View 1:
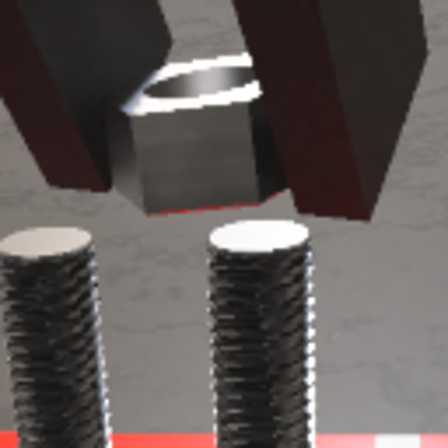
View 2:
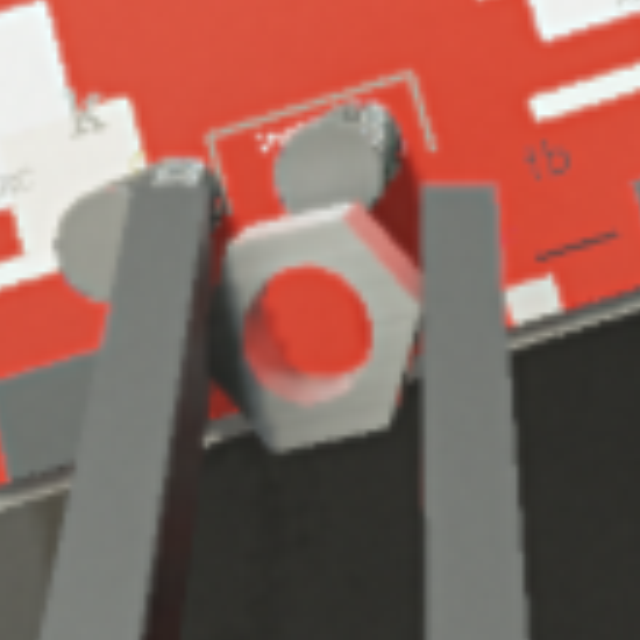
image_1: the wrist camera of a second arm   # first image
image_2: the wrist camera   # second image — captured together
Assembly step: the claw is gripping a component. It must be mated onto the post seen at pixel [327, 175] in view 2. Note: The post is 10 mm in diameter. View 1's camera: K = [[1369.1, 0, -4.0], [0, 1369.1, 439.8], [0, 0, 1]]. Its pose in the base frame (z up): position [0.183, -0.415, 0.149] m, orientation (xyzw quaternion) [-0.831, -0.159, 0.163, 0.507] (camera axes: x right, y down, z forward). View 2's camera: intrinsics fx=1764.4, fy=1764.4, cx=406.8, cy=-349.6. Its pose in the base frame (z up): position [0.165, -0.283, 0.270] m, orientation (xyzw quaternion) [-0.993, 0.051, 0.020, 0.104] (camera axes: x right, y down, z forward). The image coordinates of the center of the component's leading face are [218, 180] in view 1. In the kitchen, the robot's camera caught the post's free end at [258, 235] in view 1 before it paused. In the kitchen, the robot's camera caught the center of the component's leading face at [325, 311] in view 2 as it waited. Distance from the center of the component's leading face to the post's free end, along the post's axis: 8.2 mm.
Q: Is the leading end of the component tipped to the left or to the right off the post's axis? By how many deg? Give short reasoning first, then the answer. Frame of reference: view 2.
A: Leading end at [325, 311]
10 mm back along its center line: [303, 338]
If it were straight, that would be at [313, 332]
The difference has a component of 9.6 px to the left
At about 12.83 px/mm, that's 9.6 / 12.83 = 0.7 mm
Its rear end leans asin(0.7 / 10) = 4° that way, so its leading end points to the right
Answer: right, 4°

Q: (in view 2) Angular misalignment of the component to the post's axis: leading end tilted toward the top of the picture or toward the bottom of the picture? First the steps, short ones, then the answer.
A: Leading end at [325, 311]
10 mm back along its center line: [303, 338]
If it were straight, that would be at [313, 332]
The difference has a component of 6.4 px toward the bottom of the picture
At about 13.63 px/mm, that's 6.4 / 13.63 = 0.5 mm
Its rear end leans asin(0.5 / 10) = 3° that way, so its leading end points toward the top of the picture
Answer: up

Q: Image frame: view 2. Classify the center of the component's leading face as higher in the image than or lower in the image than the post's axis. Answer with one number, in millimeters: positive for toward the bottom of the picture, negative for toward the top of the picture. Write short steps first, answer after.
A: Leading end at [325, 311], post at [327, 175]
Gap along the axis ≈ 8.2 mm
Pushed straight on, it lands at [334, 296]
Its miss has a component of 120.8 px toward the bottom of the picture
Scale that way ≈ 11.86 px/mm
Offset = 120.8 / 11.86 = 10.2 mm
Answer: 10.2
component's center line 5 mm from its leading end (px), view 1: [211, 123]
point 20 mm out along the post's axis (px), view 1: [251, 14]
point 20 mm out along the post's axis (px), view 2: [303, 197]
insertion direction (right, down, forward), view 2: [0.05, 0.20, 0.98]
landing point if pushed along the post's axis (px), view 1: [222, 272]
